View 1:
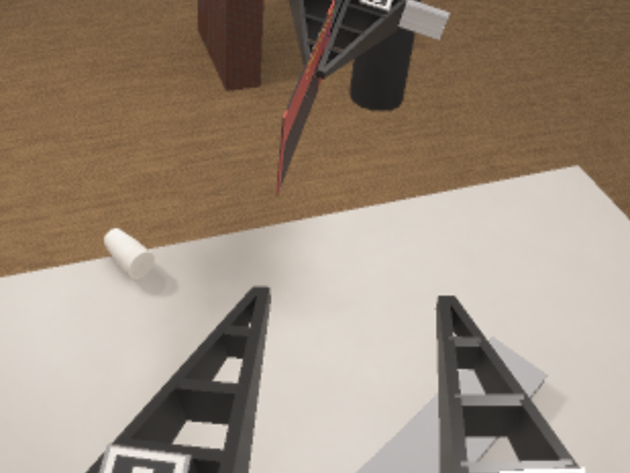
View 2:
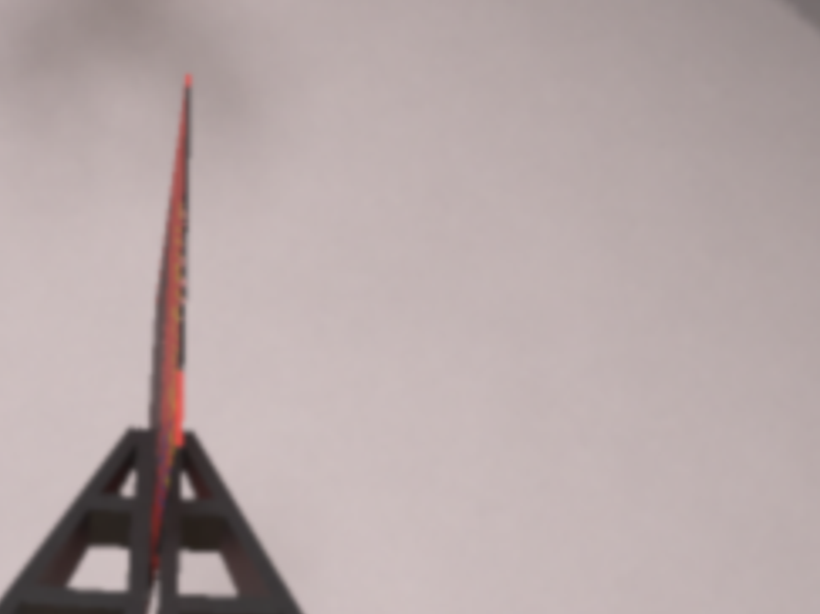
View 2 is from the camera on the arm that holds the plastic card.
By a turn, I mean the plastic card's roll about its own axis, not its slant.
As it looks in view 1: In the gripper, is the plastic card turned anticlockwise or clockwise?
Anticlockwise
